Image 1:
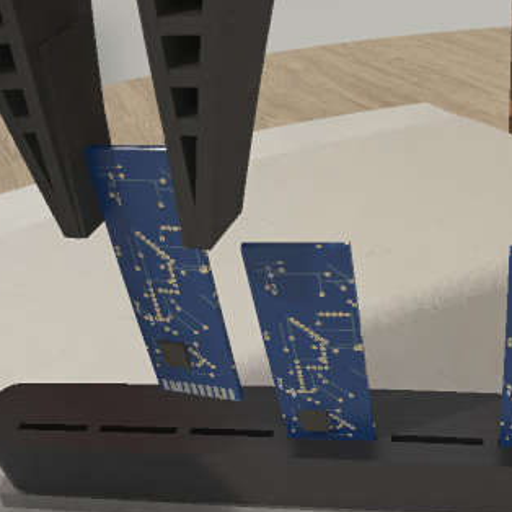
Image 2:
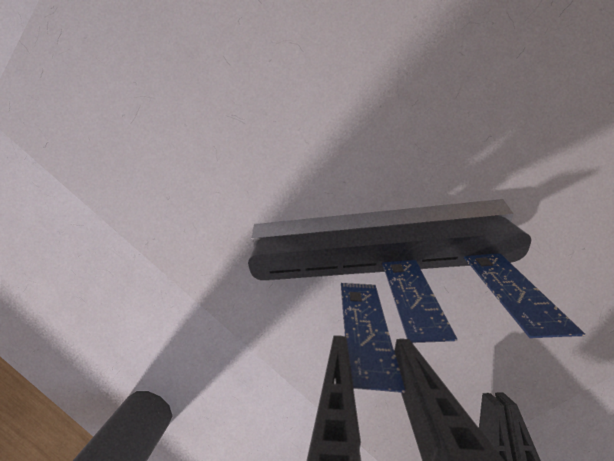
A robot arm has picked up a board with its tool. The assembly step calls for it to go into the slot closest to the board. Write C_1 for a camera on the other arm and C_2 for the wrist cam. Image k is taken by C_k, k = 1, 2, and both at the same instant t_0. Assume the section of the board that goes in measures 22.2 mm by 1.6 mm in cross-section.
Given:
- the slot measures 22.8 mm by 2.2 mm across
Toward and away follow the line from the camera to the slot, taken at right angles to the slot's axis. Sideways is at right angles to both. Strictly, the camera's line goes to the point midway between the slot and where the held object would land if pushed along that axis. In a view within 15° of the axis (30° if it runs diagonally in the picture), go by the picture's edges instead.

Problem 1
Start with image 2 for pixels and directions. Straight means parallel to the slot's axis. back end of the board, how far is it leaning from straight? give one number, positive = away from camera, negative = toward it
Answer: -4°

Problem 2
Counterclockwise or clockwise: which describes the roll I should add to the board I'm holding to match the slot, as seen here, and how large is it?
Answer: Counterclockwise, 9°.

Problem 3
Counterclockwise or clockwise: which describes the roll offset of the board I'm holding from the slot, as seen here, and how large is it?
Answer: Clockwise, 9°.

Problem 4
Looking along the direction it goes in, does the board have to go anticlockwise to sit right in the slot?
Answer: Yes

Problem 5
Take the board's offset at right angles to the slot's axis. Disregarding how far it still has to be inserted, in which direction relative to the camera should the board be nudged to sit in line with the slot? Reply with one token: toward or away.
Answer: toward

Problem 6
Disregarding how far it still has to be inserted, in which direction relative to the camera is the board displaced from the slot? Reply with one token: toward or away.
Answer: away

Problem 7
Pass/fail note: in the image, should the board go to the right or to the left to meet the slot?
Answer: To the right

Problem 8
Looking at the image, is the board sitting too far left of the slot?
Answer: Yes

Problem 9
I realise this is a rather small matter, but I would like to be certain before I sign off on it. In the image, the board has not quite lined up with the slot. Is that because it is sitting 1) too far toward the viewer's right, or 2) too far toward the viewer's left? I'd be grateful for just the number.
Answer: 2
